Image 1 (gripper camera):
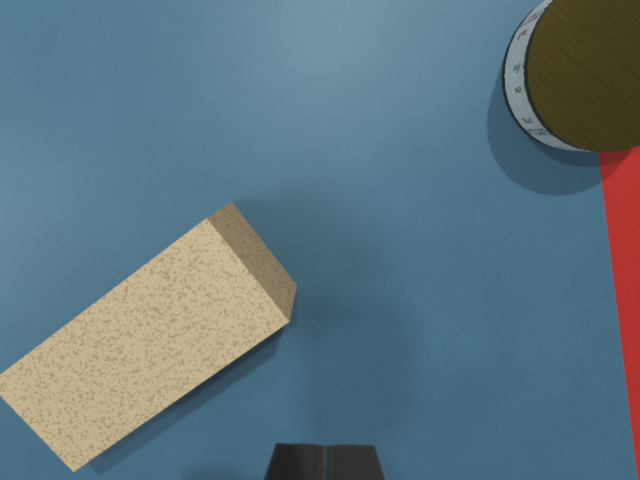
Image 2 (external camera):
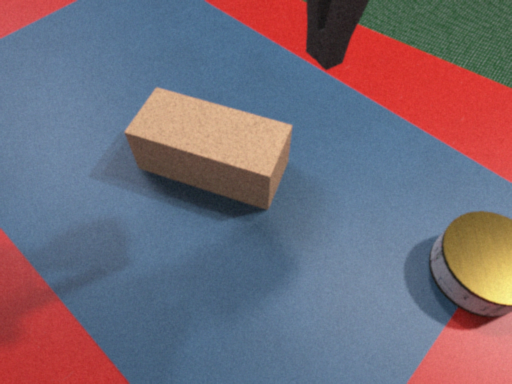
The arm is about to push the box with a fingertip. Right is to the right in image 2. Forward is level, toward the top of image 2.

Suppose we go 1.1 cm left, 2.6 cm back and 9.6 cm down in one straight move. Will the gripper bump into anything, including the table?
No.
